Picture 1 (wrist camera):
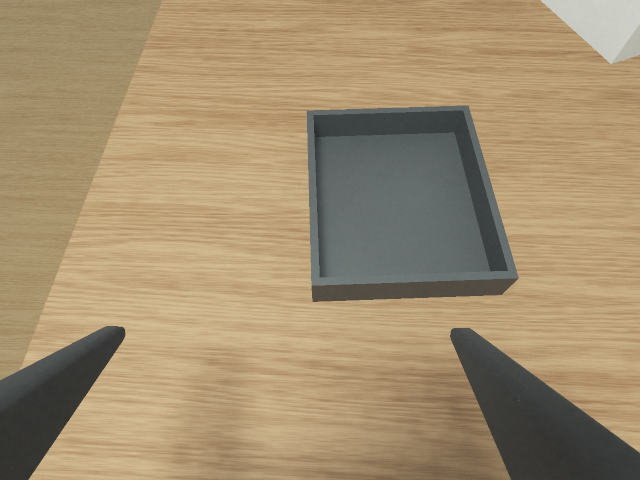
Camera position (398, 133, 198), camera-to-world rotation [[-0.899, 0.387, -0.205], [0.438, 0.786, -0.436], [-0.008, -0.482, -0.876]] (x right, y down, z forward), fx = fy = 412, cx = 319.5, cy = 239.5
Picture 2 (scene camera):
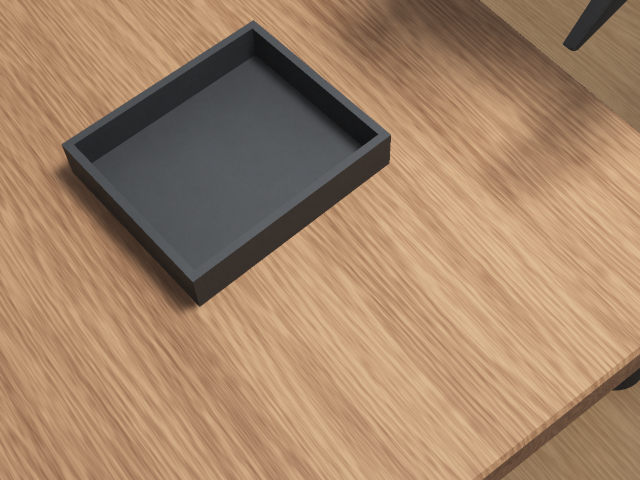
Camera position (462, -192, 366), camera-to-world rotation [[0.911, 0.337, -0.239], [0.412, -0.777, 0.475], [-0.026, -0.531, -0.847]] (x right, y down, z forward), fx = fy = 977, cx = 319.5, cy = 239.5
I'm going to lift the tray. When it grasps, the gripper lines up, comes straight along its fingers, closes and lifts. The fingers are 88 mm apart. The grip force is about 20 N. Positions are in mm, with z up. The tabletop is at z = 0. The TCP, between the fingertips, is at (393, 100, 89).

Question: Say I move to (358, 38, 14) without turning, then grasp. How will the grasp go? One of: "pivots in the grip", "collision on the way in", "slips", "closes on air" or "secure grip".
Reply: secure grip
